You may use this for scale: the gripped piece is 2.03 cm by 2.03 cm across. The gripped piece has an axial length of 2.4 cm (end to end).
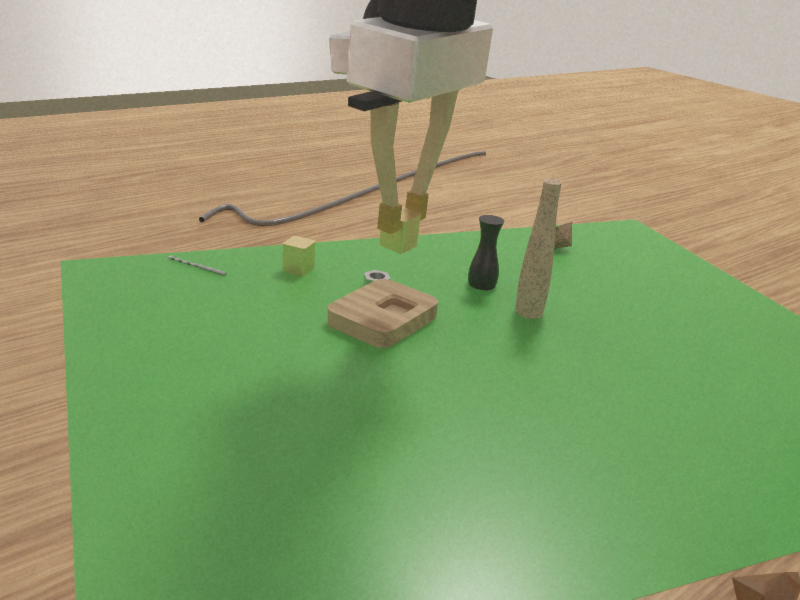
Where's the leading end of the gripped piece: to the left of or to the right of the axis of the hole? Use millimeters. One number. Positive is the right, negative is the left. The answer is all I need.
-3
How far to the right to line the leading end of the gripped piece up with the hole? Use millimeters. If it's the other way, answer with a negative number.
3
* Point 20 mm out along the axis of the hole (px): (398, 279)
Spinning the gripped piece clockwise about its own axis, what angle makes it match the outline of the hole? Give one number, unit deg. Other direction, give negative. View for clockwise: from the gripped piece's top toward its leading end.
-1
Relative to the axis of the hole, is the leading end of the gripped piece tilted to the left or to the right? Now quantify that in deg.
Left, 1°
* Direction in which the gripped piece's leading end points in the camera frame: [-0.10, 0.86, 0.49]
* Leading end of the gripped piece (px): (398, 245)
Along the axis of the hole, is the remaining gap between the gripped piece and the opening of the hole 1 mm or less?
No
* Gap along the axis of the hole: 48 mm
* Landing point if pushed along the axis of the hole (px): (392, 306)
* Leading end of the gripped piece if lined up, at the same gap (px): (402, 243)
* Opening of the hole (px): (396, 304)
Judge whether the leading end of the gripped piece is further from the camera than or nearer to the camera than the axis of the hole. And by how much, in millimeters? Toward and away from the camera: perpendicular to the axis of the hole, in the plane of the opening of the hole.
Nearer, 4 mm
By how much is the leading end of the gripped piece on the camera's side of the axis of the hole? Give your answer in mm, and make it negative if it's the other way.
4
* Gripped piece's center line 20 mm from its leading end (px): (401, 219)
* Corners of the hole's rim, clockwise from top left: (376, 304), (393, 294), (416, 304), (400, 313)
